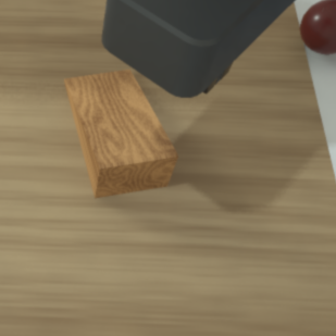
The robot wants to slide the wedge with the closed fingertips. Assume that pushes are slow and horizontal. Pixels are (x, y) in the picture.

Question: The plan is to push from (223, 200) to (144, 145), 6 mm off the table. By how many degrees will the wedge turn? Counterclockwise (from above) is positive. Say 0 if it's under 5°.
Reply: 0
